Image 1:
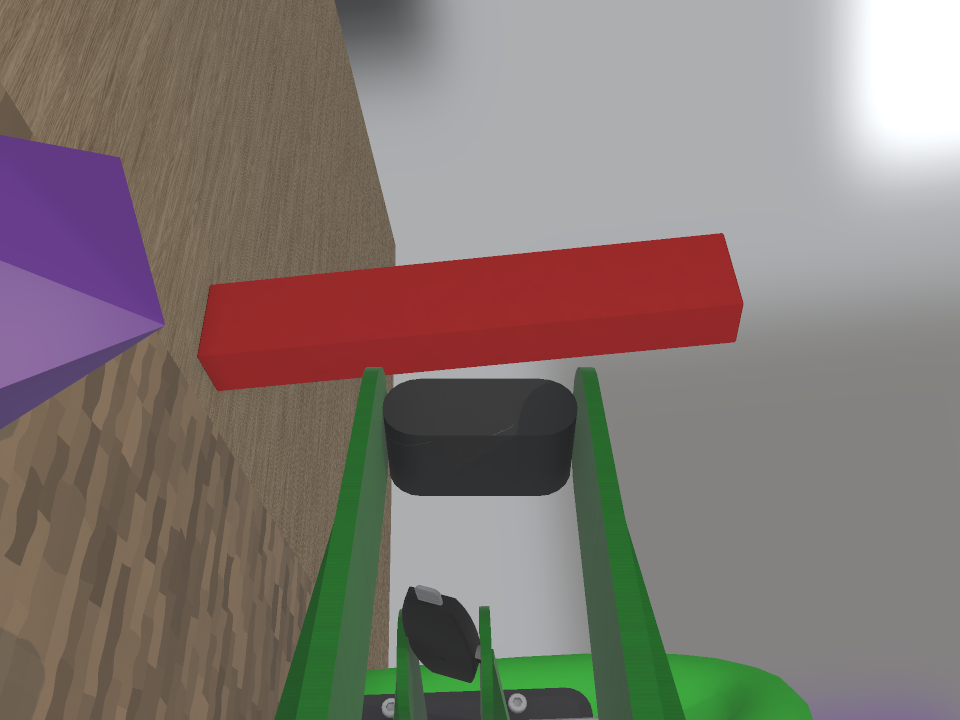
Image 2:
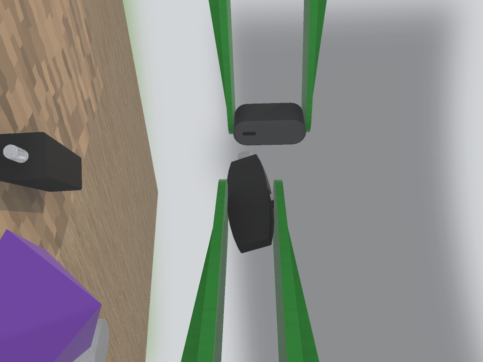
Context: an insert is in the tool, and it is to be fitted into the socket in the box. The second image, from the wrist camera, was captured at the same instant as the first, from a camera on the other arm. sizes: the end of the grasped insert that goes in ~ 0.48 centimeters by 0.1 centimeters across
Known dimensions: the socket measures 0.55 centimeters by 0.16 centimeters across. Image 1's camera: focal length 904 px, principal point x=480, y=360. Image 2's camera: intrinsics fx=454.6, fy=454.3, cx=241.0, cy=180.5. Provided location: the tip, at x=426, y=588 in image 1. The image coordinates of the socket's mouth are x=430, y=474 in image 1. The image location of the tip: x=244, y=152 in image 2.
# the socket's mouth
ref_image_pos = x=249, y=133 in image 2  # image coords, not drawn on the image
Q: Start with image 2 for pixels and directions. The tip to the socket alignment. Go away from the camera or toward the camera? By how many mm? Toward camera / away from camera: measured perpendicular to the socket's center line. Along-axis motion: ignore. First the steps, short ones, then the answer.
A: Image 2: tip at x=244, y=152, socket at x=249, y=133
Image 1: tip at x=426, y=588, socket at x=430, y=474
Let g be the gap along the axis, d the offset away from image 2's camera, and s the offset to the right in image 2
s ≈ -1.7 mm
In image 2 it looks 6.4 mm out along the axis: 0.51 g + 0.86 d + 0.01 s = 6.4
In image 1 it looks 19.8 mm out along the axis: 0.61 g - 0.8 d + 0.02 s = 19.8
Solving: g = 23.8 mm, d = -6.6 mm
So: away, 6.6 mm
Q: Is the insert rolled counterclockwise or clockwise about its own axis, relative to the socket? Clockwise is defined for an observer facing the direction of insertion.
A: counterclockwise
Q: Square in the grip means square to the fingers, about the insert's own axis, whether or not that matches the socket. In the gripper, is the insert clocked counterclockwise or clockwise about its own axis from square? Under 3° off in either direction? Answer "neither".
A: counterclockwise
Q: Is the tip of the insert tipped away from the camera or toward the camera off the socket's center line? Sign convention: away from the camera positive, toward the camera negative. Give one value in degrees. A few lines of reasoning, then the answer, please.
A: If it were straight, the insert would be seen about 33° from end-on
It's seen about 39° from end-on
Its tail end leans 39 - 33 = 6° away from the camera, so its tip points toward the camera
So: -6
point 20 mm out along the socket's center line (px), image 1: x=434, y=543
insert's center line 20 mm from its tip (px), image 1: x=440, y=631
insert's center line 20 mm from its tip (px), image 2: x=248, y=192
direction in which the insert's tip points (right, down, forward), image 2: [-0.07, -0.68, 0.73]
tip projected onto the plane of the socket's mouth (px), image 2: x=245, y=118
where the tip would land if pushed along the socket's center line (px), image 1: x=420, y=509
